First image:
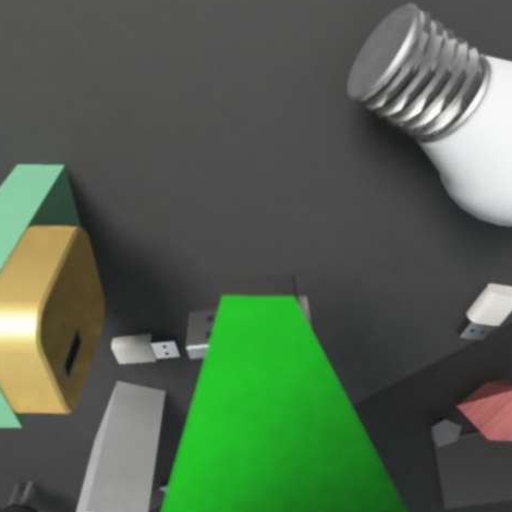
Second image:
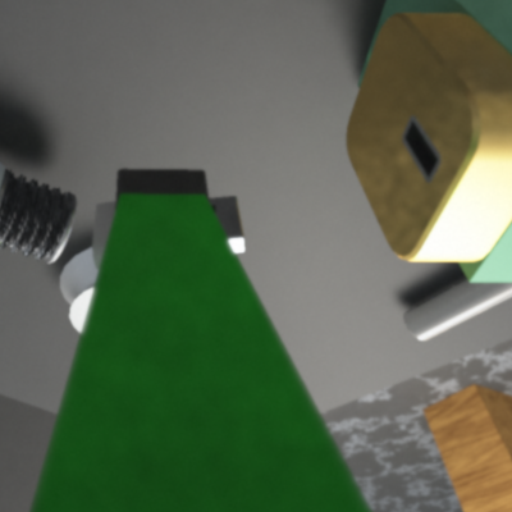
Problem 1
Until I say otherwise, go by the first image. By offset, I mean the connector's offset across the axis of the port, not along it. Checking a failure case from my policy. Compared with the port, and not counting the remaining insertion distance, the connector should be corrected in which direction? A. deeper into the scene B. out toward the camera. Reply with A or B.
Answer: A

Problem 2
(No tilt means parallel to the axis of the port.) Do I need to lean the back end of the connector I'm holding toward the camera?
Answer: No.

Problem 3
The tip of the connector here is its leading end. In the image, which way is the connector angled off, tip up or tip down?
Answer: Tip down

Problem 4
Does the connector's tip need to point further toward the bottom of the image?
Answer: No

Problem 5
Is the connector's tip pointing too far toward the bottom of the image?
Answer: Yes

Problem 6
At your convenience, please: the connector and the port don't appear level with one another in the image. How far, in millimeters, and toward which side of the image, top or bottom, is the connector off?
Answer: Toward the top, 5 mm

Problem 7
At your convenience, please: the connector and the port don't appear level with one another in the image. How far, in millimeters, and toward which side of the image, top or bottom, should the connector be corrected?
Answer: Toward the bottom, 5 mm
